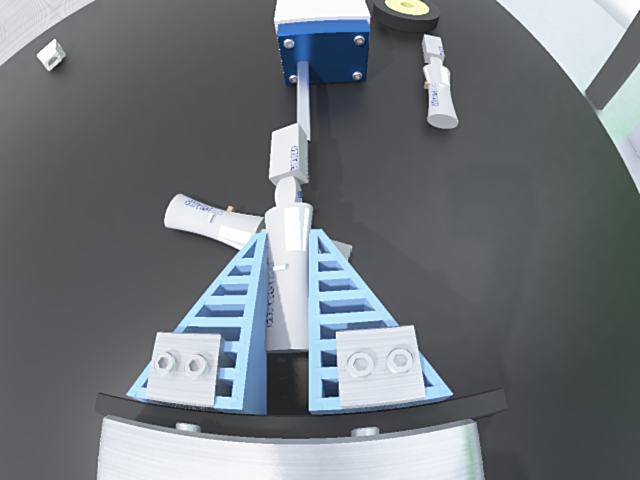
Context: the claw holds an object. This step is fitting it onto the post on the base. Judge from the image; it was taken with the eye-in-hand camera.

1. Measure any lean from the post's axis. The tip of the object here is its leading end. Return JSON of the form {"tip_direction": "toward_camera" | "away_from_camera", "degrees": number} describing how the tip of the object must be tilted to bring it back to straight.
{"tip_direction": "toward_camera", "degrees": 6}
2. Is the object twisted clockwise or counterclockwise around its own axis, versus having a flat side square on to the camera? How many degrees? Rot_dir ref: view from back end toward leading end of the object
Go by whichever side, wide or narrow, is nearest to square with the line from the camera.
counterclockwise, 28°
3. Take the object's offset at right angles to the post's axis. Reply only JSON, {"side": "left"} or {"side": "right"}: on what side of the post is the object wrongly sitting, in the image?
{"side": "left"}
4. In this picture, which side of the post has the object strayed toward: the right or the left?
It has strayed toward the left.
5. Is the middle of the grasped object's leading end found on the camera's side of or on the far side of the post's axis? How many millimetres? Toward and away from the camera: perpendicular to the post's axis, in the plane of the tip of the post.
camera's side, 6.3 mm
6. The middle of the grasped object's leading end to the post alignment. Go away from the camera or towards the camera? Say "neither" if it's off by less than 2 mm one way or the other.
away
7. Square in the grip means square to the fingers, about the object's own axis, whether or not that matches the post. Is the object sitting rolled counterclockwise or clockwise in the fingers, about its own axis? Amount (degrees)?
counterclockwise, 19°
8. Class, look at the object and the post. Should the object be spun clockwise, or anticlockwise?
clockwise
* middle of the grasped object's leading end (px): (289, 134)
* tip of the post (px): (303, 142)
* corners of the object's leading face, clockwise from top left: (271, 131), (298, 122), (307, 136), (281, 145)
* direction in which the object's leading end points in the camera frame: [-0.05, -0.90, 0.44]
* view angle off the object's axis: 44°
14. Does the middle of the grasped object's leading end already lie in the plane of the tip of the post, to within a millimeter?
yes
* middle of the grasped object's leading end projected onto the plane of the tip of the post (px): (289, 132)
